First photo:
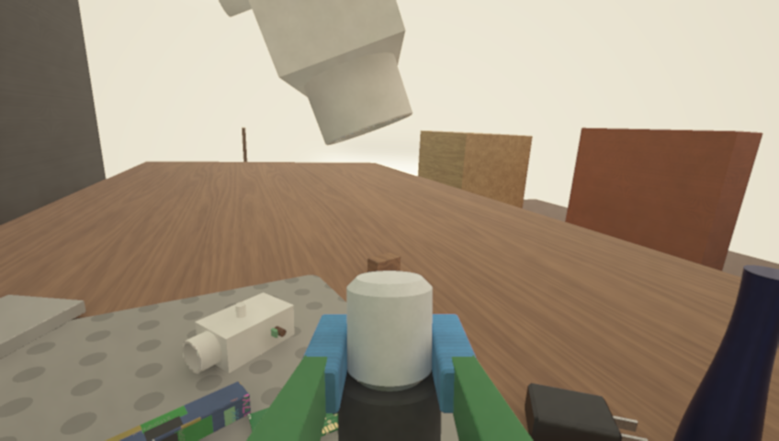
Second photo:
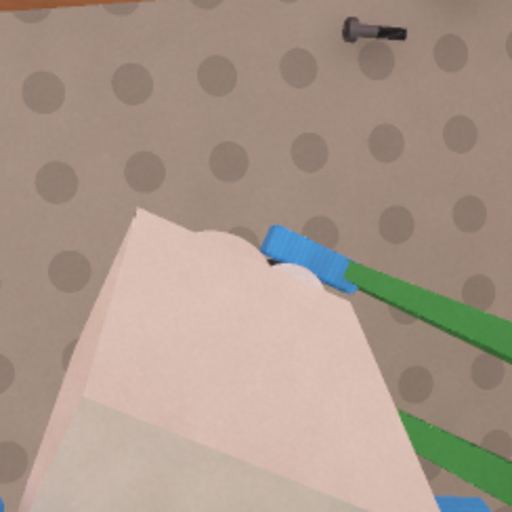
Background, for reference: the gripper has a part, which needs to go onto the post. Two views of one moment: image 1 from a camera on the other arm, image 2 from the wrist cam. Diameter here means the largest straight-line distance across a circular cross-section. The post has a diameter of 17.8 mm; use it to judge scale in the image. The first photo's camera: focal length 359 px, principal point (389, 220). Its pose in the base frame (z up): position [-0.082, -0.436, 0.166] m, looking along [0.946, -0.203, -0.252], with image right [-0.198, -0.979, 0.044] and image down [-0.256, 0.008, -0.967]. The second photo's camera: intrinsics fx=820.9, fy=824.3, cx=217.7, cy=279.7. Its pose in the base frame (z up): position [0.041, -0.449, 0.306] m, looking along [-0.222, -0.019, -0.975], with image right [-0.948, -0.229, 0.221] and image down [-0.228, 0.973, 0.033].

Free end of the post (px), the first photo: (389, 277)
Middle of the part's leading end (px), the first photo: (369, 130)
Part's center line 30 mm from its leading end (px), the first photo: (325, 5)
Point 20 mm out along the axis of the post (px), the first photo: (389, 181)
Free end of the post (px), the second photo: (287, 304)
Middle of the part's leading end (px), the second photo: (210, 293)
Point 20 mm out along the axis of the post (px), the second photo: (297, 305)
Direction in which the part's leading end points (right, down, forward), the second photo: [-0.01, -0.35, 0.94]
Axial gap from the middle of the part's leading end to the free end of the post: 33.9 mm
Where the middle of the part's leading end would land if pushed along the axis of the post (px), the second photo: (210, 293)
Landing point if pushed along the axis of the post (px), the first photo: (369, 264)
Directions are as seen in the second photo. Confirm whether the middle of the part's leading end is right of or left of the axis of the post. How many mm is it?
Left, 16.7 mm
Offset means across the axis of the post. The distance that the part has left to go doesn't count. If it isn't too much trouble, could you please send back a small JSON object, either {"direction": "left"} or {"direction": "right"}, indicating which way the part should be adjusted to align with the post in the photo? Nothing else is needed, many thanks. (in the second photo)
{"direction": "right"}
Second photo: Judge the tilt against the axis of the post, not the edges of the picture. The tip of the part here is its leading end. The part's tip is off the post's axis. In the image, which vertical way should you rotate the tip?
Down
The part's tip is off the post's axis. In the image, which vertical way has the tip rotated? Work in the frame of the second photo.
Up
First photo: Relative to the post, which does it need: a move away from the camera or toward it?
toward
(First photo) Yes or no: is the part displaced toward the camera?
No
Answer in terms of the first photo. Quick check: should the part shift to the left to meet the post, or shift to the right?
It should shift to the right.
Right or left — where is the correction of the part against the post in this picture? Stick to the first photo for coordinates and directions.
Right
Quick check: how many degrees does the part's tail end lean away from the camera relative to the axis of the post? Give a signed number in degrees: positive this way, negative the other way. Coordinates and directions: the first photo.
-9
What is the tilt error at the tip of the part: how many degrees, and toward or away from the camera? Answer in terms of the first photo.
9° away from the camera
